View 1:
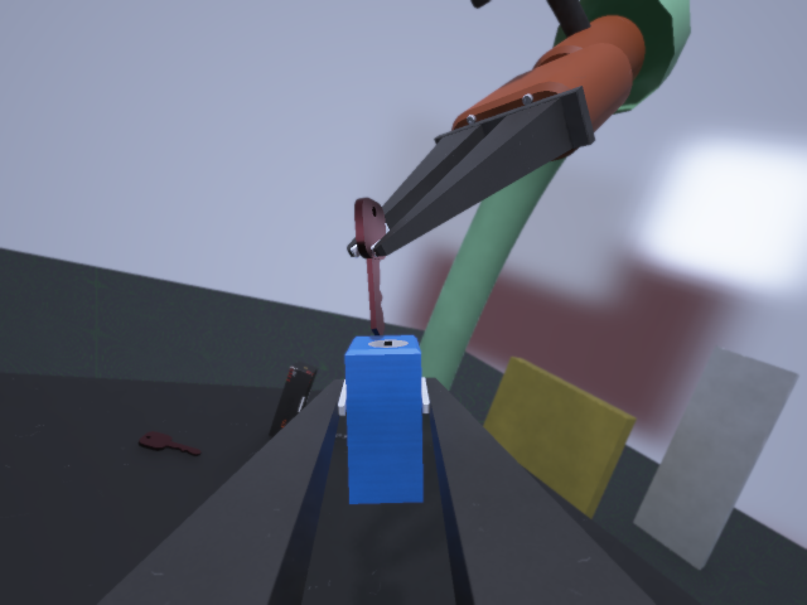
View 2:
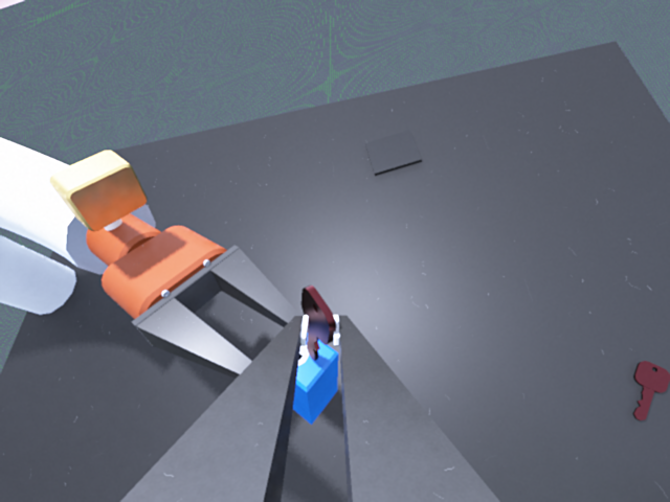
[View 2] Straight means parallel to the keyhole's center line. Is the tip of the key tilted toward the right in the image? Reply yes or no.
no

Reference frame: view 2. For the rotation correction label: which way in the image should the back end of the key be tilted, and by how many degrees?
Left, 5°

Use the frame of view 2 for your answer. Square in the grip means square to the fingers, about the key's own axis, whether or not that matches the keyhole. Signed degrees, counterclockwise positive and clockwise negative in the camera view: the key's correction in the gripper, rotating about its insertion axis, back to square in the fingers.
-32°

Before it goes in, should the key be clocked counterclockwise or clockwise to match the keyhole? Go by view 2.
counterclockwise

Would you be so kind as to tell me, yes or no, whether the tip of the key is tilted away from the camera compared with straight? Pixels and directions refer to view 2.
Yes

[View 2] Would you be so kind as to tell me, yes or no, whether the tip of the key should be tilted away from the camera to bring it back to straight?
No

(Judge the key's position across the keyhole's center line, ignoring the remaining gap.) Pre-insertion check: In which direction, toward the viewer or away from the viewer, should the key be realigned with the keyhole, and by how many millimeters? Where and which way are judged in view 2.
Away from the viewer, 4.1 mm

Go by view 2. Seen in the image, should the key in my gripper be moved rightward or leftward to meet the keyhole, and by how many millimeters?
Leftward, 8.7 mm

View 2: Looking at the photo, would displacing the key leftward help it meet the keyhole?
Yes

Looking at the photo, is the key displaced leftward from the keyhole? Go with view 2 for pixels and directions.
No
